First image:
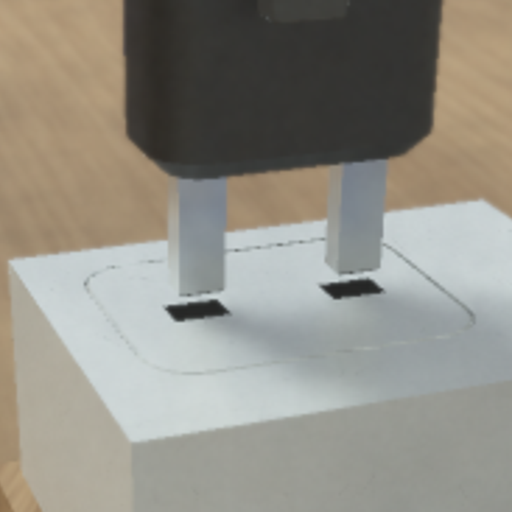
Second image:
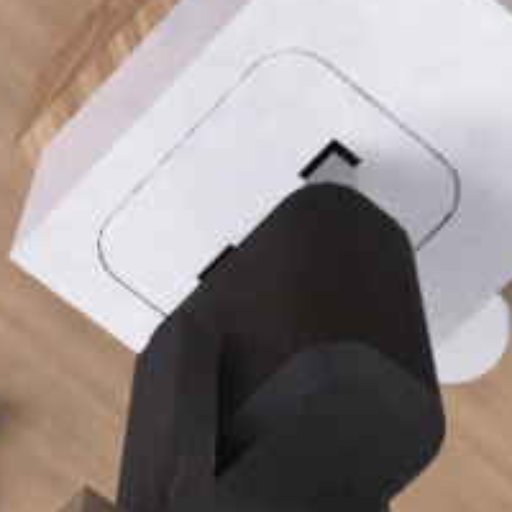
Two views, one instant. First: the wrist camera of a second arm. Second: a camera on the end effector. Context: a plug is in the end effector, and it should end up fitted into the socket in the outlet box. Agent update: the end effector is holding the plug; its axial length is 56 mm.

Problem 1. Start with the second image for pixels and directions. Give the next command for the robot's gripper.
It's lined up and straight, so push it straight in.
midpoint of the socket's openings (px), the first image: [275, 299]
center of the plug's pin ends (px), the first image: [275, 279]
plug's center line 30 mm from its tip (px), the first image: [282, 47]
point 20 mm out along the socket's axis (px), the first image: [280, 150]
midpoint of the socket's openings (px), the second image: [277, 220]
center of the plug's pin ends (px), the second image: [276, 227]
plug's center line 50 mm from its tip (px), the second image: [280, 466]
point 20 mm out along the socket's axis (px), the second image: [279, 298]
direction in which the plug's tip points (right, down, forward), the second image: [0.00, -0.30, 0.95]
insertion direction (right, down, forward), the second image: [0.00, -0.30, 0.95]
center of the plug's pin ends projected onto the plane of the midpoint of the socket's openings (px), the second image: [276, 217]
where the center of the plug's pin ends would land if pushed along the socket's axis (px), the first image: [275, 298]
